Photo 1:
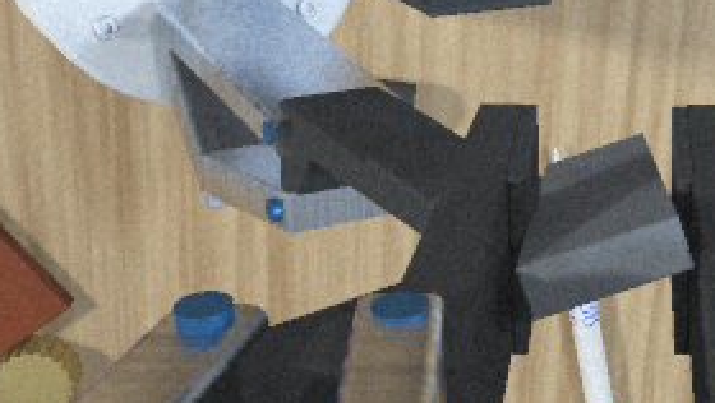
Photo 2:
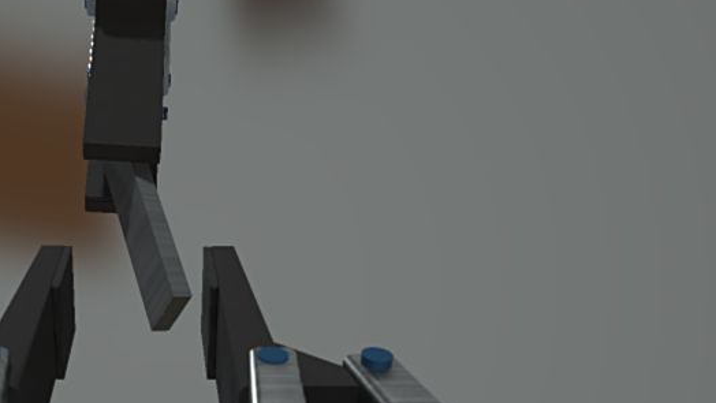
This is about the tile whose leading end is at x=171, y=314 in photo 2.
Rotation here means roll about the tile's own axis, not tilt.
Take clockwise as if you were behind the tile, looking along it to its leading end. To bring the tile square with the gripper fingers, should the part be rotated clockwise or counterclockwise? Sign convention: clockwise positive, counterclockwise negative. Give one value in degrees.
18
